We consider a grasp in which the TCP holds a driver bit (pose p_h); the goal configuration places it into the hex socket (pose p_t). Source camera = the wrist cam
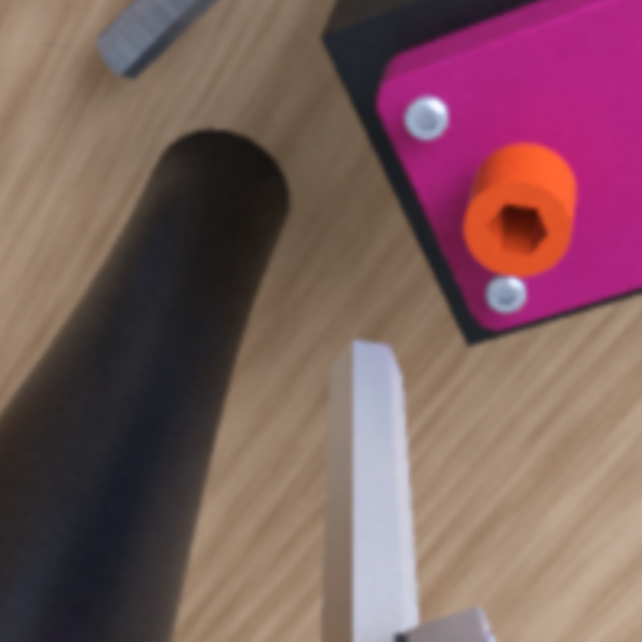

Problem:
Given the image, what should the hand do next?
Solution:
Swing the driver bit's back end 7° to the left and 13° further from the camera, pivoting on its tip. Roll it 3° anticlockwise, as seen from its back end. Shift the driver bit 12.5 mm to the right and 4.4 mm further from the camera. Then push it straight in.
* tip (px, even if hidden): [365, 370]
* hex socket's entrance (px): [517, 229]
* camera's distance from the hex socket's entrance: 20.4 cm
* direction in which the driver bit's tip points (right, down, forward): [-0.01, -0.48, 0.88]
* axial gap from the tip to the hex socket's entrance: 41.0 mm
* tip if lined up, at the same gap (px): [482, 434]
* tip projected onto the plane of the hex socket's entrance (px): [419, 173]
